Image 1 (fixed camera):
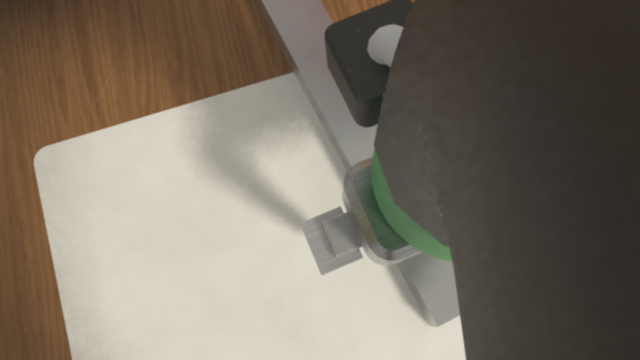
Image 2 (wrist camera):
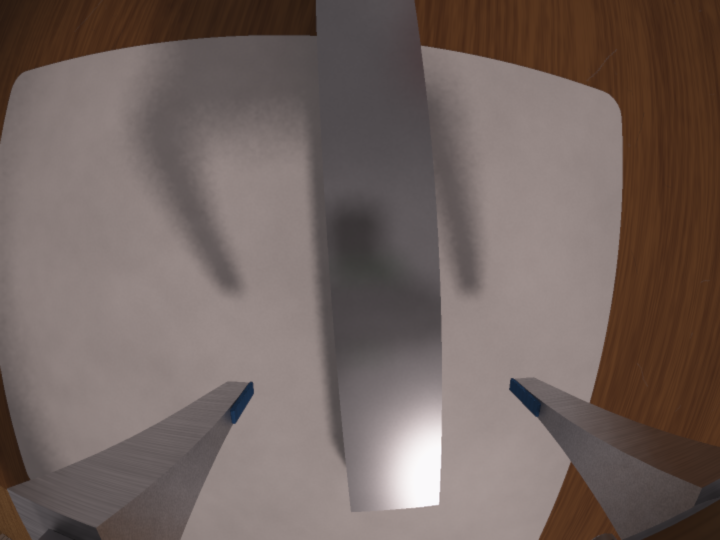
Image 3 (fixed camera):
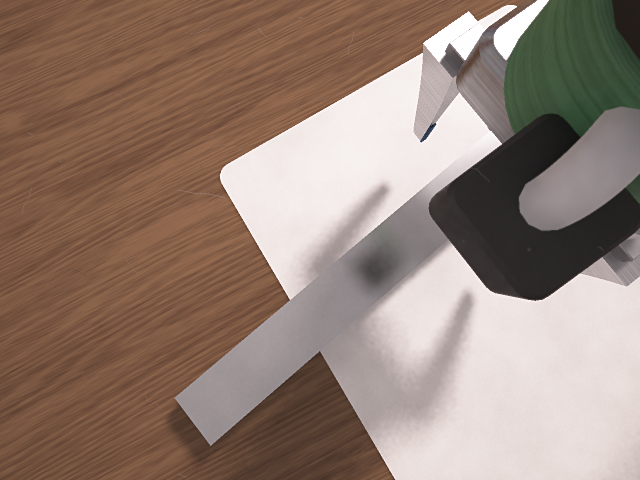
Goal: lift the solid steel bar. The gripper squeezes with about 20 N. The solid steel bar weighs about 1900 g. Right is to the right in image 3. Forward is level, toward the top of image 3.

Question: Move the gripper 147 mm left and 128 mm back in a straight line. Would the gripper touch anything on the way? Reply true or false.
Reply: false
